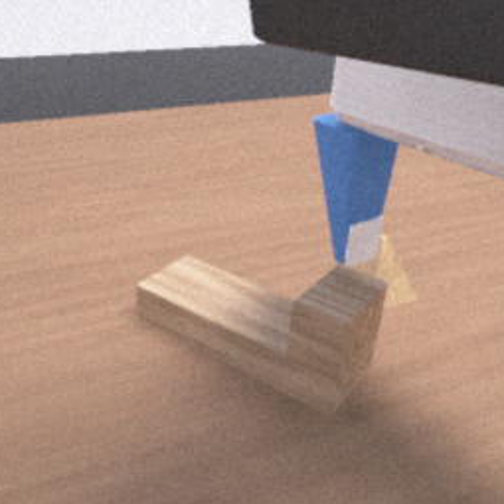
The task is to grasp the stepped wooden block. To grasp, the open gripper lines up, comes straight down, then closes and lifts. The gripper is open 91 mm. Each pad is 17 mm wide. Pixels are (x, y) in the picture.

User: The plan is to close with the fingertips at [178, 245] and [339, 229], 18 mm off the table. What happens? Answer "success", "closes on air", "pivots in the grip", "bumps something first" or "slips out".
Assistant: closes on air
